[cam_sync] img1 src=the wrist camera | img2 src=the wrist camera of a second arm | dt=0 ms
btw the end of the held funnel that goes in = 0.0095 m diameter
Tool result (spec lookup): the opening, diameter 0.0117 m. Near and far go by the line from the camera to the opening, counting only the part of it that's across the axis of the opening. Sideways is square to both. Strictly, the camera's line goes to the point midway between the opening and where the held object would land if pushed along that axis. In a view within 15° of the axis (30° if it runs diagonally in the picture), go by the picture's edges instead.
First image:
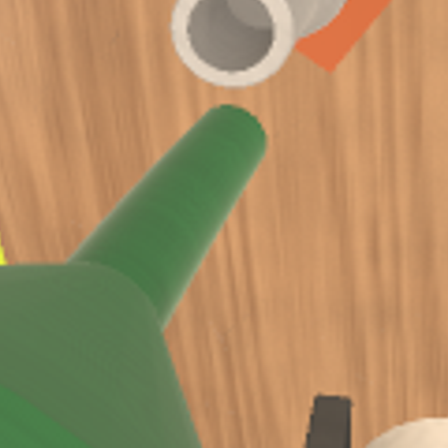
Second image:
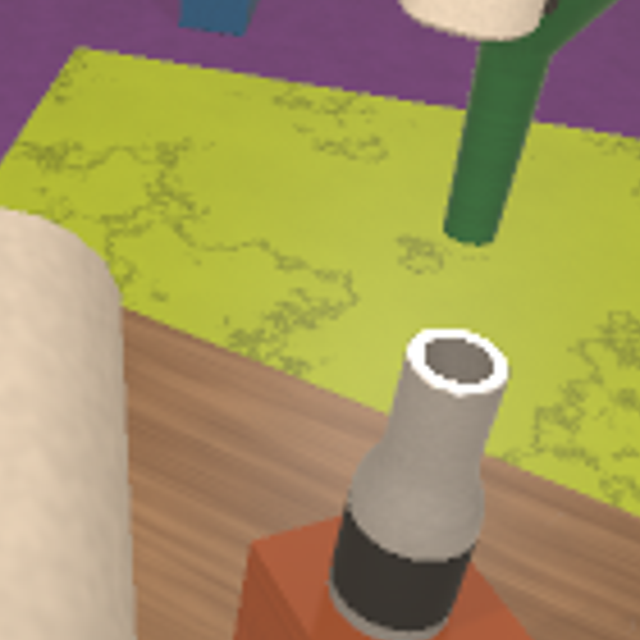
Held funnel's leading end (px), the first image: [231, 139]
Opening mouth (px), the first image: [230, 30]
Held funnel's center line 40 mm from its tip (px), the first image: [38, 410]
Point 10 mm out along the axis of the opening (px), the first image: [210, 54]
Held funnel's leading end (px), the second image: [468, 232]
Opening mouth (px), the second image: [457, 359]
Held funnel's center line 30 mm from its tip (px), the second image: [517, 43]
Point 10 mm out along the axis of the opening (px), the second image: [471, 314]
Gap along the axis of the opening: 29.9 mm
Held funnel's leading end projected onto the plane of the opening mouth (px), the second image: [427, 378]
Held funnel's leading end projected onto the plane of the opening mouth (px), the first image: [285, 48]

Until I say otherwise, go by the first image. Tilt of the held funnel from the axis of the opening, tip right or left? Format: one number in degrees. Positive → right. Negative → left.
+7

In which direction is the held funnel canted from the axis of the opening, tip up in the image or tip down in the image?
Up

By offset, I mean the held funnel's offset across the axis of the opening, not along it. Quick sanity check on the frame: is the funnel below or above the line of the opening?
Below

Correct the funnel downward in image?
No

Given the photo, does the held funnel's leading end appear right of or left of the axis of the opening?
Right

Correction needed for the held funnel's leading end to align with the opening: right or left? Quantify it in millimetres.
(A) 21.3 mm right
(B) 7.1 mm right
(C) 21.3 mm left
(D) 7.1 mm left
D

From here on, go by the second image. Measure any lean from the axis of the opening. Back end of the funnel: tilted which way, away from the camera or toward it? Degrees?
Away from the camera, 7°

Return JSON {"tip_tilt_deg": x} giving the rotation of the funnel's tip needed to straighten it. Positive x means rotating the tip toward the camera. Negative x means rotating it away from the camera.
{"tip_tilt_deg": -7}
